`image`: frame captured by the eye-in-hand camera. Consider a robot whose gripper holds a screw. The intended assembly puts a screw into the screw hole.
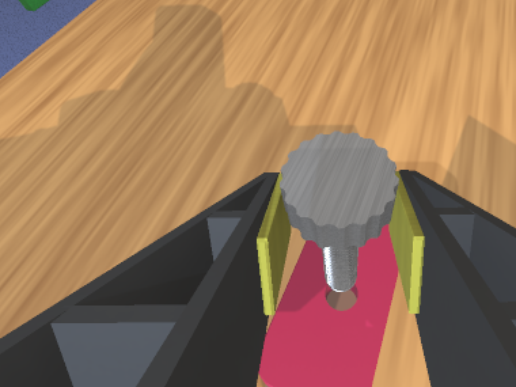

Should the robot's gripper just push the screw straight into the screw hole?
Yes. It's lined up and straight, so guide it straight in.
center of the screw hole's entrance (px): (341, 293)
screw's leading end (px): (340, 276)
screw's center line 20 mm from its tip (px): (340, 239)
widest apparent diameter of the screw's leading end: 31 px
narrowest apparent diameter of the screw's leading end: 31 px
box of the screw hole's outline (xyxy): [325, 276, 357, 310]
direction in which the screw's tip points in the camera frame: [0.03, 0.67, 0.74]
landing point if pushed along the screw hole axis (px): (341, 293)
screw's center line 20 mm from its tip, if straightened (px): (340, 239)
